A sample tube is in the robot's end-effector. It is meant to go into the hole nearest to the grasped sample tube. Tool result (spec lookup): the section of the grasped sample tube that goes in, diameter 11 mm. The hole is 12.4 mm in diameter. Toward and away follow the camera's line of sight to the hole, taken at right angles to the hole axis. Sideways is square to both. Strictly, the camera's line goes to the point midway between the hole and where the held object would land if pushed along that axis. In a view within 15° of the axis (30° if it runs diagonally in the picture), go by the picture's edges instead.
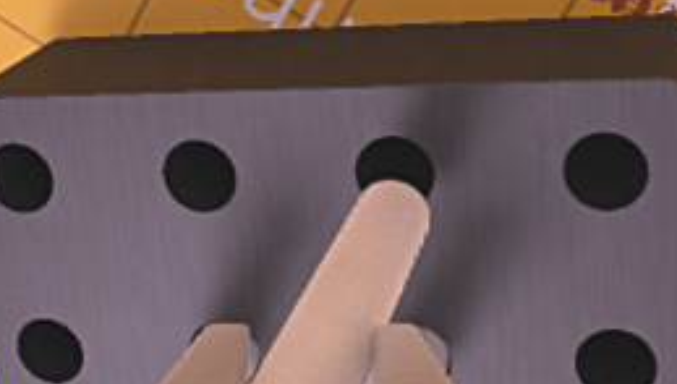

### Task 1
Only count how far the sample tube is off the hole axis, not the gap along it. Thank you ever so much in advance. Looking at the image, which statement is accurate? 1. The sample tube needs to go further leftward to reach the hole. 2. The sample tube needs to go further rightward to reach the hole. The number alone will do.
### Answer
1
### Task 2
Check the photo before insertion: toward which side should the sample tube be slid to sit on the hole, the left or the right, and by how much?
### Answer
The left, 2.7 mm
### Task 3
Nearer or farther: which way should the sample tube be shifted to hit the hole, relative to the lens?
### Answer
Nearer
